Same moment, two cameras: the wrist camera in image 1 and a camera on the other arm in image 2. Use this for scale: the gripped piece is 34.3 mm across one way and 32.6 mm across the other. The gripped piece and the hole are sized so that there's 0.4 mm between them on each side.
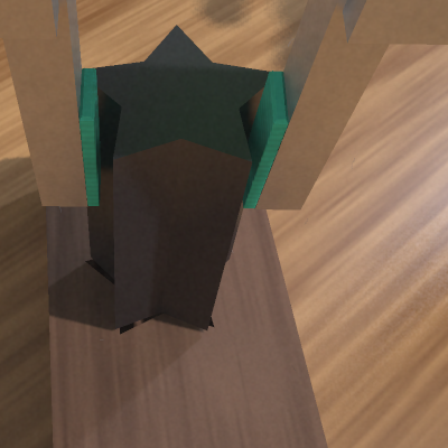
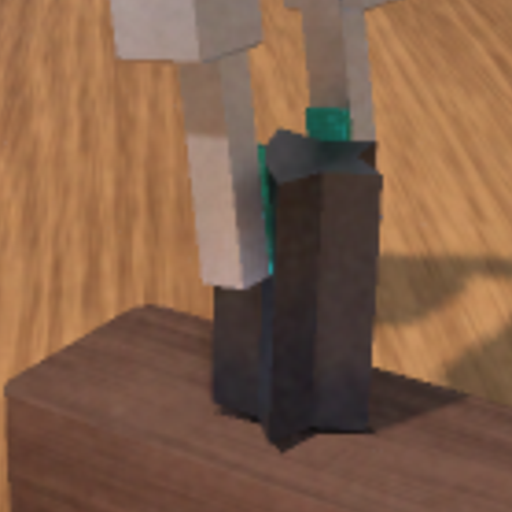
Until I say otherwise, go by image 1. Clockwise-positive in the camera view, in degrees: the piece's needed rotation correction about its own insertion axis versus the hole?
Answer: -5.9°

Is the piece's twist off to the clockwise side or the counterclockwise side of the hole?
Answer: clockwise

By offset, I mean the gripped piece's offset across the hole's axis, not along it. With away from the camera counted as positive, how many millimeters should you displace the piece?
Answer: 1 mm
